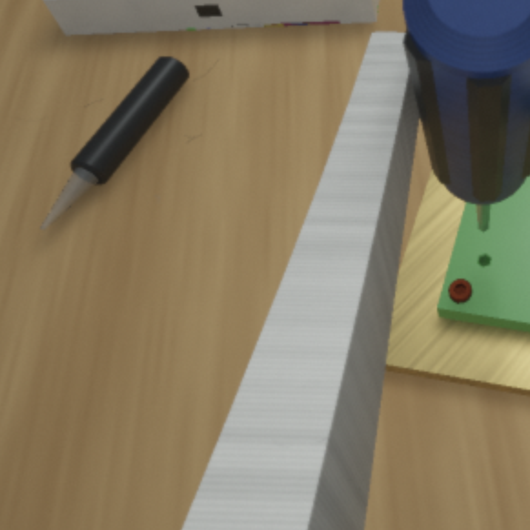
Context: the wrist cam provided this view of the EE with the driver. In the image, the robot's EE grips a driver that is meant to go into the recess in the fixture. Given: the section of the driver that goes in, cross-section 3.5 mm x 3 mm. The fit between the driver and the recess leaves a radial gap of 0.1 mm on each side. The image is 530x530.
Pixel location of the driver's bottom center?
[483, 226]

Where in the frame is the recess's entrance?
[484, 260]

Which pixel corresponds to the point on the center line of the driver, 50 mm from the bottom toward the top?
[483, 179]

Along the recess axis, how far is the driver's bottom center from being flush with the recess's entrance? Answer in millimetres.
14.7 mm

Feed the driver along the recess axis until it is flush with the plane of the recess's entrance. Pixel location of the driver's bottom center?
[486, 252]

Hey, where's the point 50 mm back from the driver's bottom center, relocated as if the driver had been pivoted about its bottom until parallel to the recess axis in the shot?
[470, 112]

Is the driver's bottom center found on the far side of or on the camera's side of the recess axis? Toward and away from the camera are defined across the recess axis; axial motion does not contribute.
Far side

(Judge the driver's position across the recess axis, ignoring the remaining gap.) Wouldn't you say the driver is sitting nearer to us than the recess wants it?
No

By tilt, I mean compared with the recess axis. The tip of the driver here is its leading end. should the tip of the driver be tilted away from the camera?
no

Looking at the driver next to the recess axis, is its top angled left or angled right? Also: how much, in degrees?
Right, 1°

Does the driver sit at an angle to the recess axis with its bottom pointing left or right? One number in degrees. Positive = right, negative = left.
-1

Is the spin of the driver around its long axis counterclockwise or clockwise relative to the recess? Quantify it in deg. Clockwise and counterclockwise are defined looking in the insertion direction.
Unclear from this view: probably between 24° clockwise and 15° counterclockwise. A closer look or another angle would help.
